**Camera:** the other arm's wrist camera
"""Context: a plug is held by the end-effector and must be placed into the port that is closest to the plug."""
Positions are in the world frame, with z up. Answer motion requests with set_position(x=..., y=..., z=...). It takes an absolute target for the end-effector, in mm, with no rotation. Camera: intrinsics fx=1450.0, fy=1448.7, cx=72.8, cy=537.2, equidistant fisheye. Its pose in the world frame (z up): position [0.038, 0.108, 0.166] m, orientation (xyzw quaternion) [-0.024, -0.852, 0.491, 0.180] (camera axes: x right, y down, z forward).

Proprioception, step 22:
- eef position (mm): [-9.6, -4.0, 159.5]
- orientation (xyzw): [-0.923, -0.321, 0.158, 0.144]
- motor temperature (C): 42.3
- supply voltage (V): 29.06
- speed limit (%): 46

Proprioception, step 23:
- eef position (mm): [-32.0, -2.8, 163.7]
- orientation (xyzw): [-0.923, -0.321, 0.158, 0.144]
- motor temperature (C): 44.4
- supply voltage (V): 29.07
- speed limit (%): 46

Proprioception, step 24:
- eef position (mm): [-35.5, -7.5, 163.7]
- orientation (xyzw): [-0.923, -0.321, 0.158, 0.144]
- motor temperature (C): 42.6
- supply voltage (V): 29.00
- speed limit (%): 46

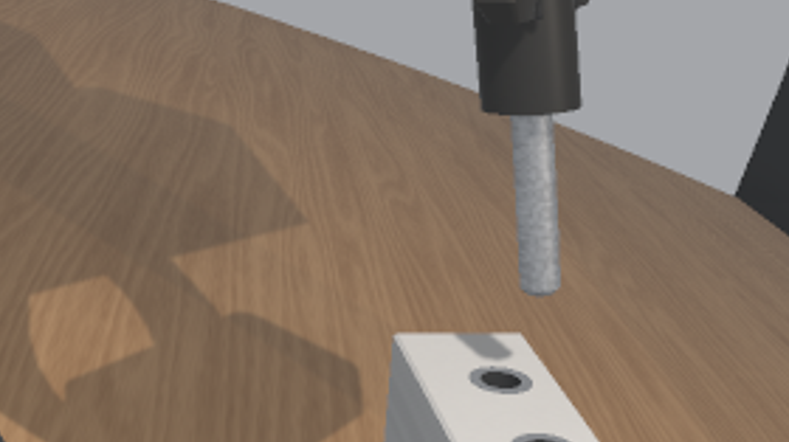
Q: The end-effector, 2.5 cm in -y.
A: set_position(x=-35.5, y=-32.5, z=163.7)
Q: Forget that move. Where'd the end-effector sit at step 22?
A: [-9.6, -4.0, 159.5]
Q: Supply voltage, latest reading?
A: 29.00 V
